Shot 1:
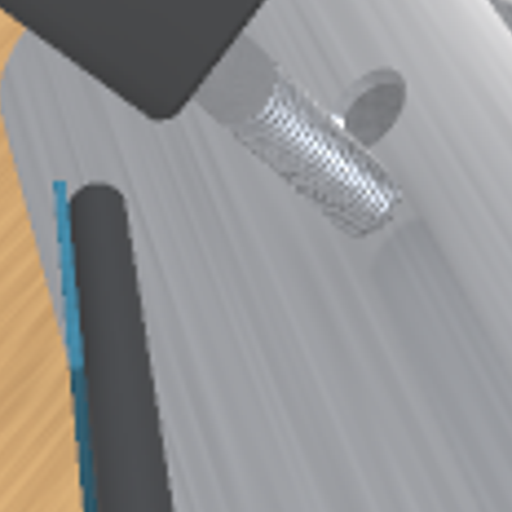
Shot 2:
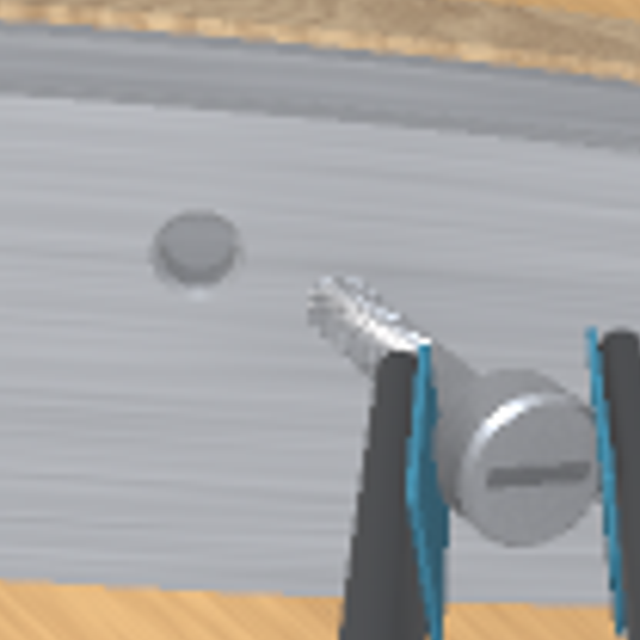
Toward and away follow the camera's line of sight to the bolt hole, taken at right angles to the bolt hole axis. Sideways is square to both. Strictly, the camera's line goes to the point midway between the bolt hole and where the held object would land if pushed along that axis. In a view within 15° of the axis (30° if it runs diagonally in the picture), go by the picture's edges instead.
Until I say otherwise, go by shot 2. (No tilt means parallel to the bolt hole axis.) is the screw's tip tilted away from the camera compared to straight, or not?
yes
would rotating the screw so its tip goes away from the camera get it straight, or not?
no
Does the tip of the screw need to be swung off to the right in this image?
Yes.
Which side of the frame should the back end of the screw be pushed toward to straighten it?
Left
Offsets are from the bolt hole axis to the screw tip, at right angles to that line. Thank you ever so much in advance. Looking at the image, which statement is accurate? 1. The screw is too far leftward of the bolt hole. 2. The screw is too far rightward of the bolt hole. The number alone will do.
2
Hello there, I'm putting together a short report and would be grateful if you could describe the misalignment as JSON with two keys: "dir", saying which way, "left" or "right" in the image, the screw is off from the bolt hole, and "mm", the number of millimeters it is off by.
{"dir": "right", "mm": 16.1}
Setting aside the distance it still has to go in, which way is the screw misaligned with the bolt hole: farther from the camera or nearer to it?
Farther
